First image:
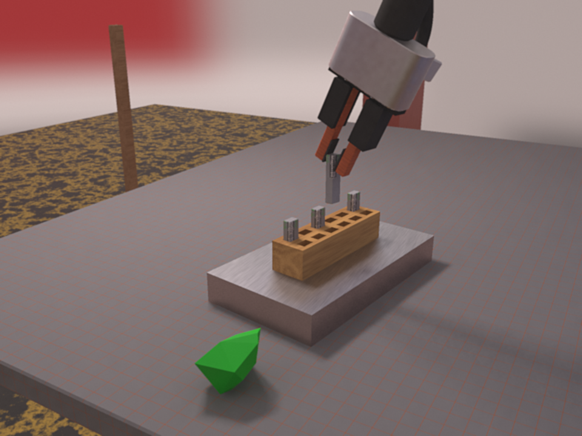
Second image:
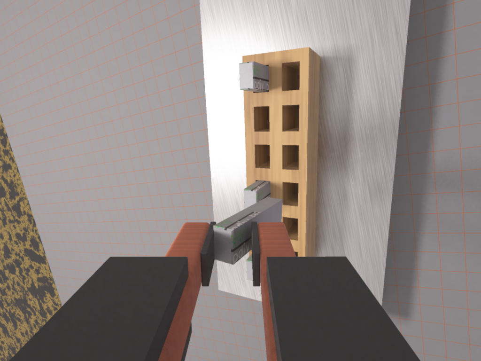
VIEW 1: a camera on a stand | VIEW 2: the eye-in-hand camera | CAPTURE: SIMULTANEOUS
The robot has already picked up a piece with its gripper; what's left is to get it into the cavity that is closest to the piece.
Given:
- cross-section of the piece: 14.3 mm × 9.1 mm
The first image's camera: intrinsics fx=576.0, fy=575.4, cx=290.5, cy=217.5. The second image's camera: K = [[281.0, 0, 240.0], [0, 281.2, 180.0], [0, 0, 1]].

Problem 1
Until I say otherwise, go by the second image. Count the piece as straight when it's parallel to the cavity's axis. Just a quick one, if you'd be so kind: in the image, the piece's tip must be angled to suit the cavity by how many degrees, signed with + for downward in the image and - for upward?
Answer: -4°
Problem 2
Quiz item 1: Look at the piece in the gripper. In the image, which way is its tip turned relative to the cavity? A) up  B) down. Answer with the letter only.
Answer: B
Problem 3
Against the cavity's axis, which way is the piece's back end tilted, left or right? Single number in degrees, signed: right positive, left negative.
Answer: -3
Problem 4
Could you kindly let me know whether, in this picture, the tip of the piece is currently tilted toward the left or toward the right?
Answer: The tip is tilted toward the right.
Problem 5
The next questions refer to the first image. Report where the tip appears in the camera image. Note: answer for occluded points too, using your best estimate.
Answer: [332, 202]
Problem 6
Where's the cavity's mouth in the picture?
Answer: [331, 229]
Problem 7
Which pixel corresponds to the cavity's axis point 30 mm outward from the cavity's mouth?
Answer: [332, 204]
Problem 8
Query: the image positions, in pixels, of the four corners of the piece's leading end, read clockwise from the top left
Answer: [326, 203], [333, 200], [338, 202], [331, 204]
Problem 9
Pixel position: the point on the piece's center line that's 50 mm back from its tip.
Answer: [333, 157]
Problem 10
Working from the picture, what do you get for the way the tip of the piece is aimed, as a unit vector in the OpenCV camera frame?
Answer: [0.00, 0.96, 0.27]
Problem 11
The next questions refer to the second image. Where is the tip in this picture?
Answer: [274, 210]
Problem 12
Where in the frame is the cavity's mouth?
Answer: [290, 194]
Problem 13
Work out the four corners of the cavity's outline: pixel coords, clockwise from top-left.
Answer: [282, 181], [298, 183], [298, 206], [282, 204]
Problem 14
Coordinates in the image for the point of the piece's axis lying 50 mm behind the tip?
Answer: [227, 242]
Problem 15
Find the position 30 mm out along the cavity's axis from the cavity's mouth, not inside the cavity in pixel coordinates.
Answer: [275, 209]
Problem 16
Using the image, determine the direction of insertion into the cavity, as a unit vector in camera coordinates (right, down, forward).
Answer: [0.43, -0.23, 0.87]
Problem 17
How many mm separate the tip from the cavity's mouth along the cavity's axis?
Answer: 32.4 mm
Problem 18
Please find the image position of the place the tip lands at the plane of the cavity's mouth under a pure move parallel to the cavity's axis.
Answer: [290, 194]
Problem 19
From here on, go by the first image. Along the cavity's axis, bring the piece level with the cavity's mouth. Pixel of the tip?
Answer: [331, 230]
